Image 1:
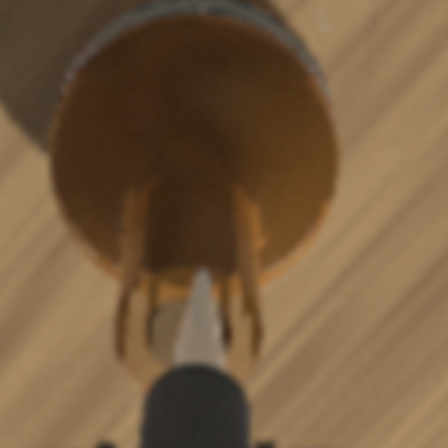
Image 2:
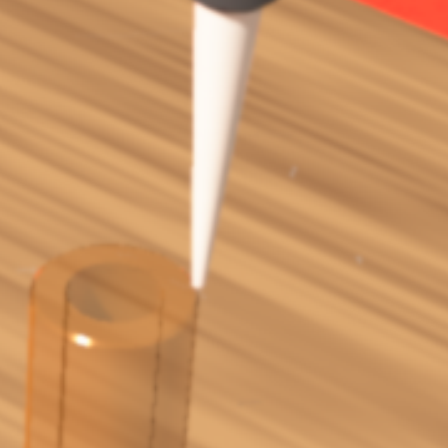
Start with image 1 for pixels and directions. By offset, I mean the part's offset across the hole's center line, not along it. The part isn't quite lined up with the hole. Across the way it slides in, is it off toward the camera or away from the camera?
toward
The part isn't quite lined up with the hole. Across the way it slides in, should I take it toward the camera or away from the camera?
away
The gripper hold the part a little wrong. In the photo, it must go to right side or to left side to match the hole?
Left side
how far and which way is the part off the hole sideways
1 mm right
